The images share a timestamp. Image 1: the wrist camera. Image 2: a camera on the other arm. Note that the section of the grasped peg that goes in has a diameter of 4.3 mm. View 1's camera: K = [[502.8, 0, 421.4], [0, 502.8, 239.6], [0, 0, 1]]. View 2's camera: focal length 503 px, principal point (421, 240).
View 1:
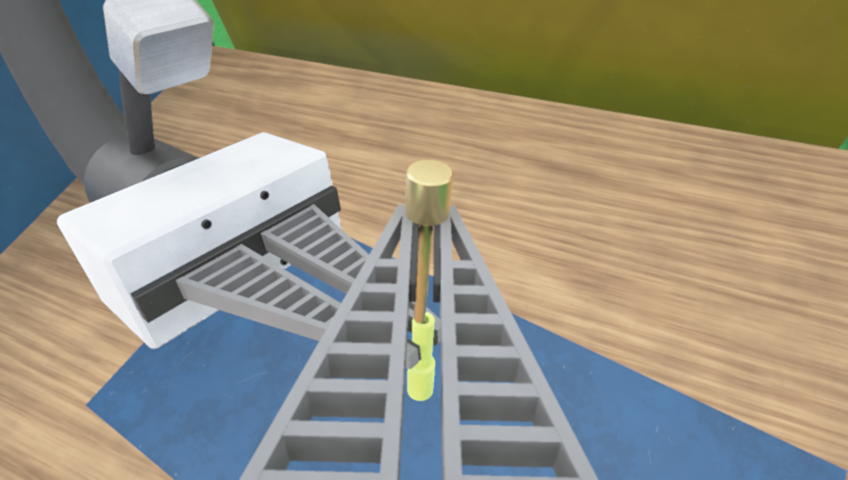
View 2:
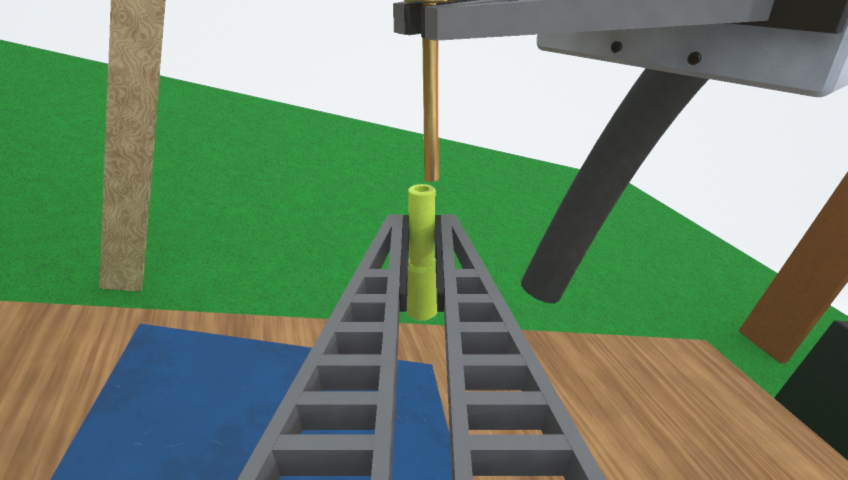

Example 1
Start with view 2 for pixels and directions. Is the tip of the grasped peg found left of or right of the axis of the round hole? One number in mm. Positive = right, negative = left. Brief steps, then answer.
Tip at (431, 180), round hole at (421, 188)
Gap along the axis ≈ 2.7 mm
Pushed straight in, it lands at (431, 188)
Its miss has a component of 9.7 px right
Scale that way ≈ 3.3 px/mm
Offset = 9.7 / 3.3 = 2.9 mm
=> 2.9

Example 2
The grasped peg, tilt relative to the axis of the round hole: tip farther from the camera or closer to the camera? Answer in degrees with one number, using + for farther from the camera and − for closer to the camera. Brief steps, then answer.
Tip at (431, 180)
30 mm back along its center line: (430, 76)
If it were straight, that would be at (432, 77)
The difference has a component of 0.3 px farther from the camera
At about 0.72 px/mm, that's 0.3 / 0.72 = 0.4 mm
Its tail end leans asin(0.4 / 30) = 1° that way, so its tip points closer to the camera
=> -1
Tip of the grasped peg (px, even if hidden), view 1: (419, 319)
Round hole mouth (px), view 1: (423, 319)
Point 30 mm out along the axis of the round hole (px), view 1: (426, 260)
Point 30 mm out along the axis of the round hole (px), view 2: (421, 87)
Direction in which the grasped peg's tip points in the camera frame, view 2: [0.02, 0.88, 0.47]
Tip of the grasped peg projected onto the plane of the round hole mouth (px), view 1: (419, 324)

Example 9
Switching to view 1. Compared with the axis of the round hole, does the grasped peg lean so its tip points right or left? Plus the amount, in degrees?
1° left

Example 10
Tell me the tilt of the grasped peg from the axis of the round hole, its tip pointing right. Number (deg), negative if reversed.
-1
